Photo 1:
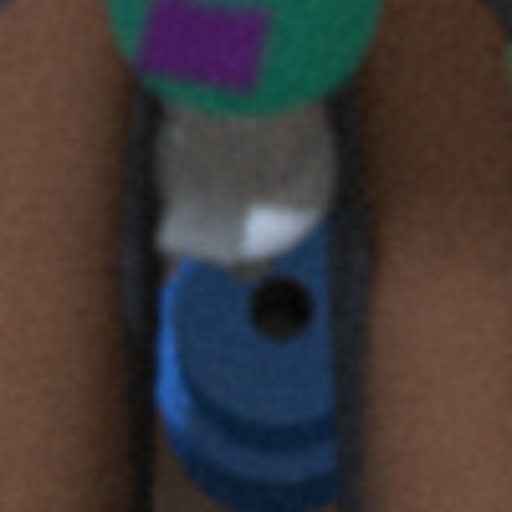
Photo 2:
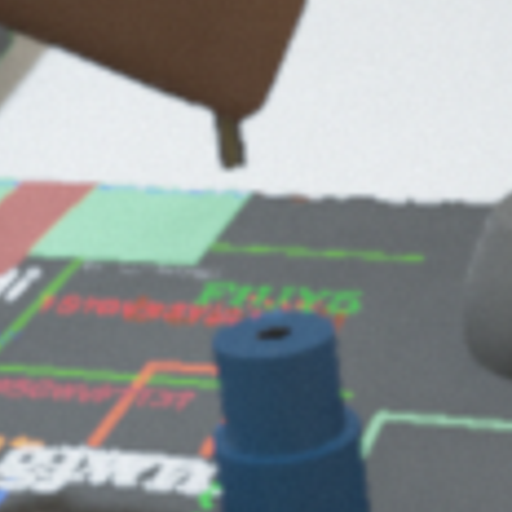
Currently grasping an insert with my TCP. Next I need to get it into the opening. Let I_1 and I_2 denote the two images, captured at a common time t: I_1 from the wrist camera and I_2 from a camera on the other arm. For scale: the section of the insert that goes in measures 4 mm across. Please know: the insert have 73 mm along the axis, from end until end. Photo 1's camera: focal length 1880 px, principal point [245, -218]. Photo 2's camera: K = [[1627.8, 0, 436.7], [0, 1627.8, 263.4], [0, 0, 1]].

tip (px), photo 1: [246, 249]
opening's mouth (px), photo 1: [280, 307]
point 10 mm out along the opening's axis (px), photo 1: [283, 276]
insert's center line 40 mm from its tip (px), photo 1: [244, 34]
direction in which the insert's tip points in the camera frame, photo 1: [0.00, 0.46, 0.89]
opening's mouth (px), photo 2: [273, 333]
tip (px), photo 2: [233, 167]
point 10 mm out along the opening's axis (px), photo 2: [264, 263]
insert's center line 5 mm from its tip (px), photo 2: [228, 130]
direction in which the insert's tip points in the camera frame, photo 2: [0.10, 0.94, 0.33]
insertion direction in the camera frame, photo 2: [0.09, 0.94, 0.33]
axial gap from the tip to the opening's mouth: 23.2 mm
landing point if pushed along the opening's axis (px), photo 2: [255, 331]
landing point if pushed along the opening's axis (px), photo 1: [247, 326]
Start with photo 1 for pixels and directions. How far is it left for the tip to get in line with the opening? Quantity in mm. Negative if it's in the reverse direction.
-2.5
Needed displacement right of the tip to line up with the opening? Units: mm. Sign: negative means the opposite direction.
2.5
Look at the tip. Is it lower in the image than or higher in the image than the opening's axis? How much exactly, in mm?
lower, 1.4 mm
